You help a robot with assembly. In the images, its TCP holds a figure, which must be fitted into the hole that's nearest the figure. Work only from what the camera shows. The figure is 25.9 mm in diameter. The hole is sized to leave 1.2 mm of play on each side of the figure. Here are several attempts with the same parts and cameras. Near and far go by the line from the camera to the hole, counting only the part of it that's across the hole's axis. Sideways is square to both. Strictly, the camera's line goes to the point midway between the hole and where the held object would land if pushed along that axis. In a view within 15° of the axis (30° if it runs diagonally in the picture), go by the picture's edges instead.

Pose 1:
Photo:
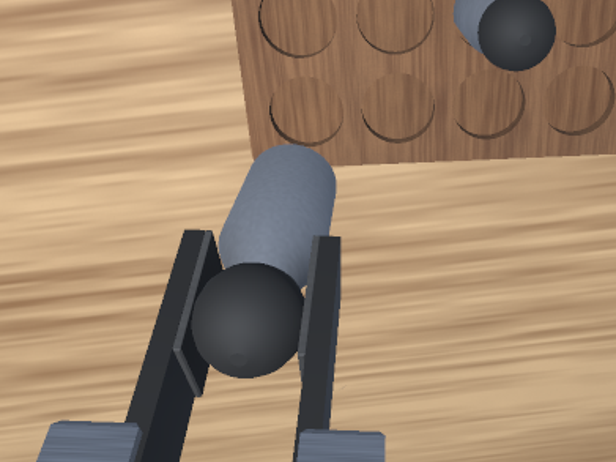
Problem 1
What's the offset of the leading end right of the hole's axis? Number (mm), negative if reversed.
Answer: 2
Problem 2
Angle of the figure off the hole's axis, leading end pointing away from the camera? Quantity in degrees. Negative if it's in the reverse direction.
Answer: -4
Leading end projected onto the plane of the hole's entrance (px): (310, 119)

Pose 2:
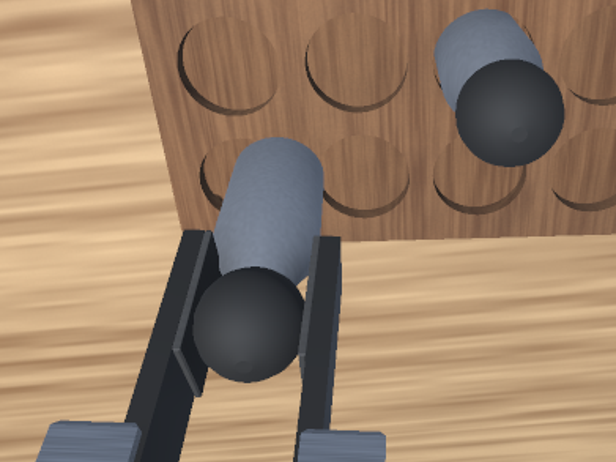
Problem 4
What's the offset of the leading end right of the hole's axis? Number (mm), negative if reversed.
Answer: 8
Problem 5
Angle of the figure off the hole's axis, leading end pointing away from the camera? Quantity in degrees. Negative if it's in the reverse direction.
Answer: -2
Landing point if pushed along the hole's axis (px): (282, 168)

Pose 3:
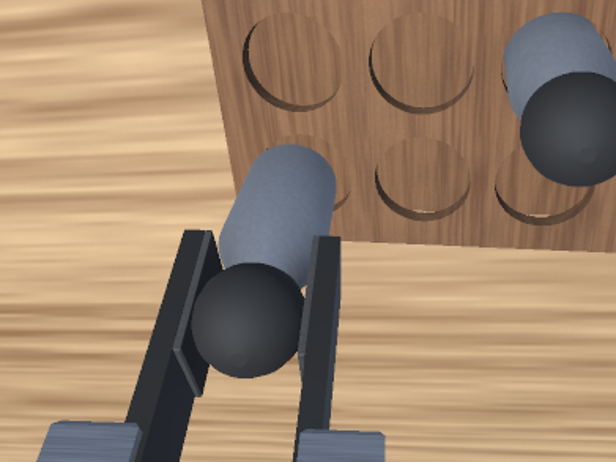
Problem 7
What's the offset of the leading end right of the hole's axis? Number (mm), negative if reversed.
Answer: -2
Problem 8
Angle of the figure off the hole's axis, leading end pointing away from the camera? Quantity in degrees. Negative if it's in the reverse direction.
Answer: 5
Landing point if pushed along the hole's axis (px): (296, 176)

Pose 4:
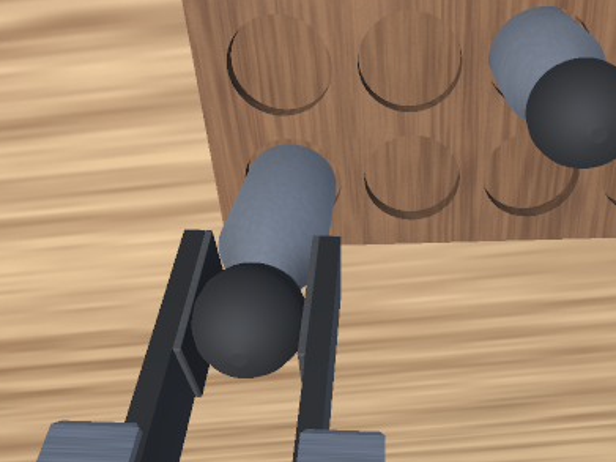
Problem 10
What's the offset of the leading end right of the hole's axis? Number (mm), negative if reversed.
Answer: 0
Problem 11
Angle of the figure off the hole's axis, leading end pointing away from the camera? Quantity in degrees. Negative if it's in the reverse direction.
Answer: 0
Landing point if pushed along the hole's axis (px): (293, 182)

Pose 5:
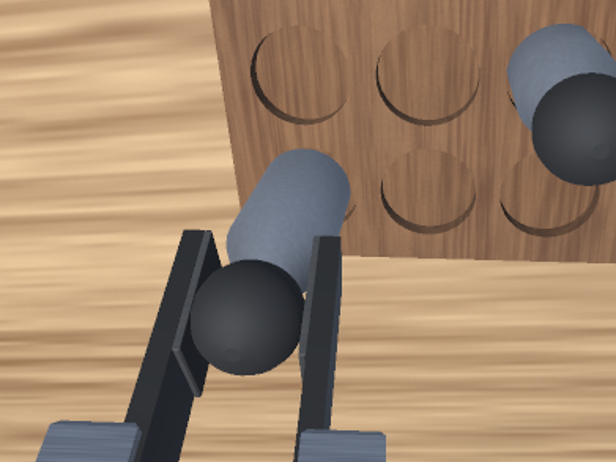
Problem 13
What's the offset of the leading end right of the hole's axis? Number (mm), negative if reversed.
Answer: -1
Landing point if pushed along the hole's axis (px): (309, 184)

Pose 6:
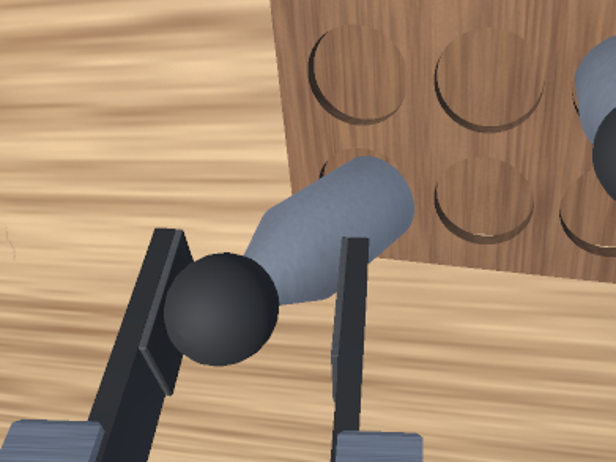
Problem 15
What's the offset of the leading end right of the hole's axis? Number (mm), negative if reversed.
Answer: 4
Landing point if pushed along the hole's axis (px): (379, 191)

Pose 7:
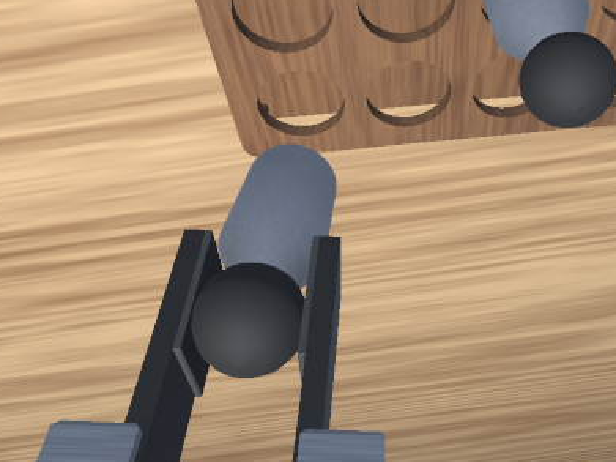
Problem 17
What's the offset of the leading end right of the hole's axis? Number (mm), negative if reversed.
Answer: -2
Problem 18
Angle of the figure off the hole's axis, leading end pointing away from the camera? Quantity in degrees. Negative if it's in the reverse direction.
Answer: 21
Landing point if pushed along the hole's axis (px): (294, 112)
